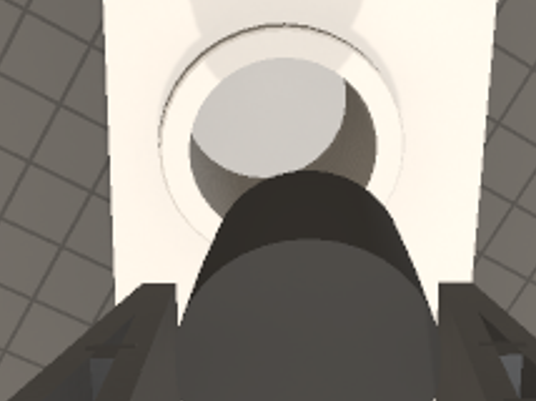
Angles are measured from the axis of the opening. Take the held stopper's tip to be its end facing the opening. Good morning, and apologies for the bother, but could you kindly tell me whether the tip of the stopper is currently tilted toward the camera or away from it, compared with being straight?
Away
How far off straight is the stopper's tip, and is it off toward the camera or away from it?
3°, away from the camera
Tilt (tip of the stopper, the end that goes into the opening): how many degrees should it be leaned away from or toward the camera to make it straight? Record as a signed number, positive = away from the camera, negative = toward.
-3°
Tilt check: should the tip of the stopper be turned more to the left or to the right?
left
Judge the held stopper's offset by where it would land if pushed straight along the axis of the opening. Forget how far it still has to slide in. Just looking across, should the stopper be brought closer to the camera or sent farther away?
closer
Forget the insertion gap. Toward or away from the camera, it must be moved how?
Toward the camera
